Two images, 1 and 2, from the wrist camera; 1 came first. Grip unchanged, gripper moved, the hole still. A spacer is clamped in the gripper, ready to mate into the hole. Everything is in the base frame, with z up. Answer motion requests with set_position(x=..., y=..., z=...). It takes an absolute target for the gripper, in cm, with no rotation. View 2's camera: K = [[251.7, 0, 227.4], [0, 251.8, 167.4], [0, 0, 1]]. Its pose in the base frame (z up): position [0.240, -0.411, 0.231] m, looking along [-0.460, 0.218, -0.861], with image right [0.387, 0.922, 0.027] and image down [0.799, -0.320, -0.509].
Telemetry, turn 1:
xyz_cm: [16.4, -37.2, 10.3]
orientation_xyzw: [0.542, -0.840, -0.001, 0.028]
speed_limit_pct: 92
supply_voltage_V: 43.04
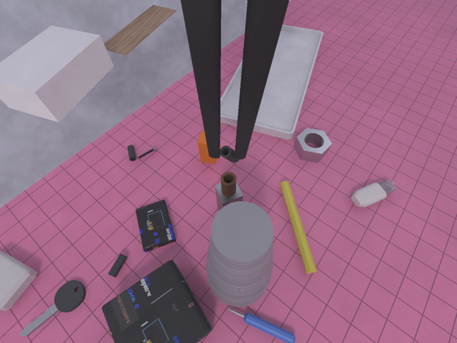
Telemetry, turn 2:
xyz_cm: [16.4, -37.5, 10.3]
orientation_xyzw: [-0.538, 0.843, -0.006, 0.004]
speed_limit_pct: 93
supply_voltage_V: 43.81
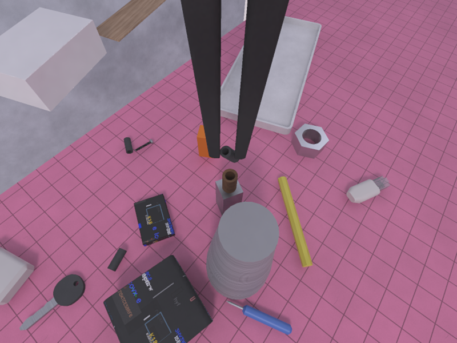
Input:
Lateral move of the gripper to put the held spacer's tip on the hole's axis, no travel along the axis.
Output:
set_position(x=16.1, y=-37.6, z=10.3)

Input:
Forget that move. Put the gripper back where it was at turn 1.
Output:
set_position(x=16.4, y=-37.2, z=10.3)

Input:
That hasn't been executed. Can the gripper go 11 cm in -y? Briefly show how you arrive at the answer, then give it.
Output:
Now at [16.4, -37.5, 10.3]
Move by [0.0, -11.0, 0.0]
x: 16.4 + 0.0 = 16.4
y: -37.5 - 11.0 = -48.5
z: 10.3 + 0.0 = 10.3
=> set_position(x=16.4, y=-48.5, z=10.3)
